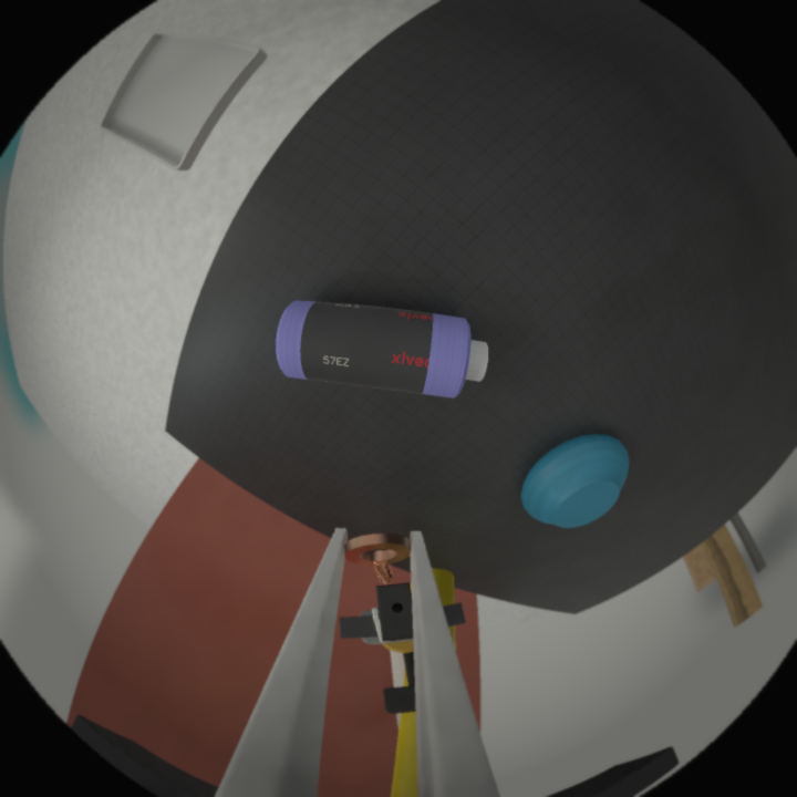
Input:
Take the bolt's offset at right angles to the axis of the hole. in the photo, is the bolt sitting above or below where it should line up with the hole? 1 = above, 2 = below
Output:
1

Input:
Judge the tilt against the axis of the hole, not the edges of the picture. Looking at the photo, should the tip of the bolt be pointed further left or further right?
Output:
It should be pointed further left.

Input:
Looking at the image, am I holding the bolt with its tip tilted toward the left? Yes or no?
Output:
No

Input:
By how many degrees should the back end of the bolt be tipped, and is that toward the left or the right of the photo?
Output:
2.1°, toward the right.

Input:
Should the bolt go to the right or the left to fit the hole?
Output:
It should go to the right.

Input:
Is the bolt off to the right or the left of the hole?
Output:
It's off to the left.

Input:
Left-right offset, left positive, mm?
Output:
4.9 mm
